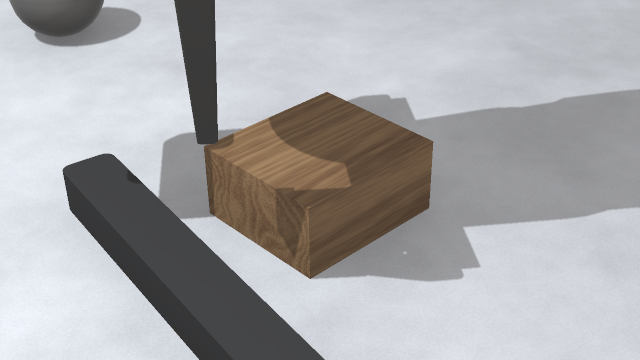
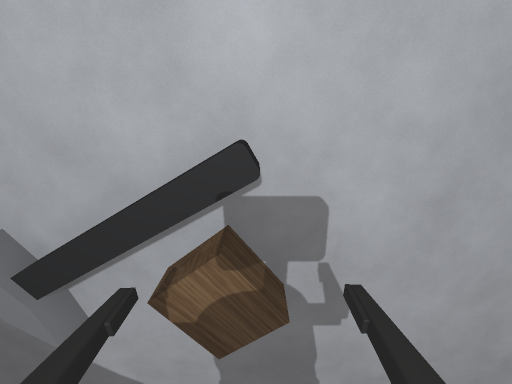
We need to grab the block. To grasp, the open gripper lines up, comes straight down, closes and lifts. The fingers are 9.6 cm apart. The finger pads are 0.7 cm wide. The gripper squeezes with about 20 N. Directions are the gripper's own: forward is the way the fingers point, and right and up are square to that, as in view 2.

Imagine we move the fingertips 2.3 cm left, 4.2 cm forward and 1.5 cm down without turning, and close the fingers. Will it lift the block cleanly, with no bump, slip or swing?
No.

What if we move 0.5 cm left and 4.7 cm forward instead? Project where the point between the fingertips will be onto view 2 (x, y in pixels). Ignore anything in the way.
(238, 236)

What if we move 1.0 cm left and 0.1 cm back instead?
(218, 293)
